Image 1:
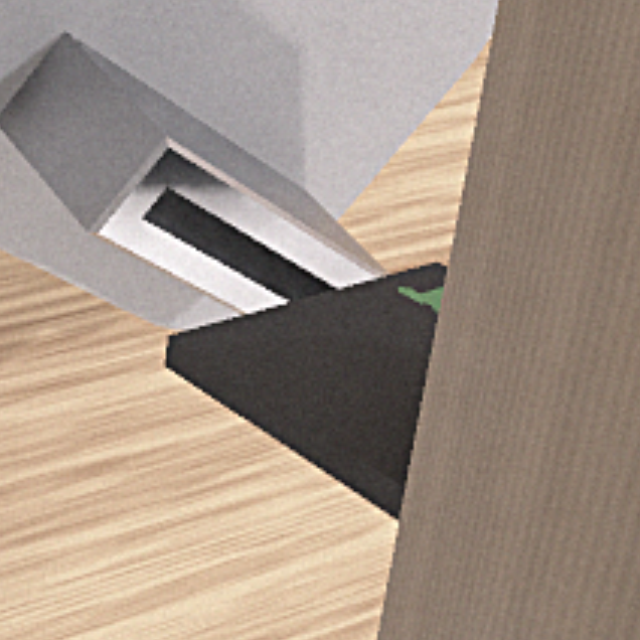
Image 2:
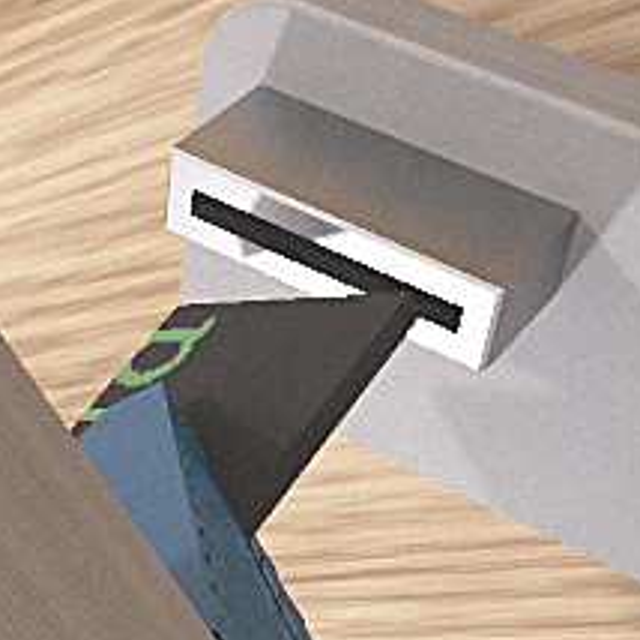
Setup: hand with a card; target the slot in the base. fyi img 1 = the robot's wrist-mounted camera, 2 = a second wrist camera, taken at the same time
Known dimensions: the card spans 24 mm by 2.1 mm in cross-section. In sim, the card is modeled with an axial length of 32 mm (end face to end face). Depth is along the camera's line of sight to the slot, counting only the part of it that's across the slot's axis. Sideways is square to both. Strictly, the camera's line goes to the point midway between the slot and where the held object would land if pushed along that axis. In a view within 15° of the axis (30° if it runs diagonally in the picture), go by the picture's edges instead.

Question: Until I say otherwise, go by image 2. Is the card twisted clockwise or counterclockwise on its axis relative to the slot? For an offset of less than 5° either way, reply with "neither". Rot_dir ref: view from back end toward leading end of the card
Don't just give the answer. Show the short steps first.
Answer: Across its leading end, its midline runs from (287, 296) to (299, 318)
Matched to the slot, that would run from (293, 298) to (293, 317)
So it's rolled about 32° counterclockwise
Answer: Counterclockwise
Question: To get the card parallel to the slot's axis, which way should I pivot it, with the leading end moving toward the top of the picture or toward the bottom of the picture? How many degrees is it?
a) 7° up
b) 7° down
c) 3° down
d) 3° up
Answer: b
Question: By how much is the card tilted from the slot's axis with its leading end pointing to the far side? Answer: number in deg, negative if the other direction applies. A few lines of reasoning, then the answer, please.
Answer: If it were straight, the card would be seen about 44° from end-on
It's seen about 55° from end-on
Its back end leans 55 - 44 = 11° to the far side, so its leading end points to the near side
Answer: -11
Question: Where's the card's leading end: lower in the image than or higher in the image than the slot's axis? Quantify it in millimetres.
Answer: 1.4 mm lower
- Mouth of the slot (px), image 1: (262, 265)
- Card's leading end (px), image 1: (306, 309)
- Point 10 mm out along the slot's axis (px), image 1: (345, 354)
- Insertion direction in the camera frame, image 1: [-0.49, -0.59, 0.64]
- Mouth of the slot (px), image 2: (321, 259)
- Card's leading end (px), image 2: (293, 307)
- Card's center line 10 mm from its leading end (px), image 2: (221, 396)
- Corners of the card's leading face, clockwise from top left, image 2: (179, 303), (410, 289), (423, 313), (192, 323)
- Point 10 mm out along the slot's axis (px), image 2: (252, 319)
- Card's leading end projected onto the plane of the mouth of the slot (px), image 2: (335, 270)
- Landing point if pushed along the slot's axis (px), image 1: (255, 254)
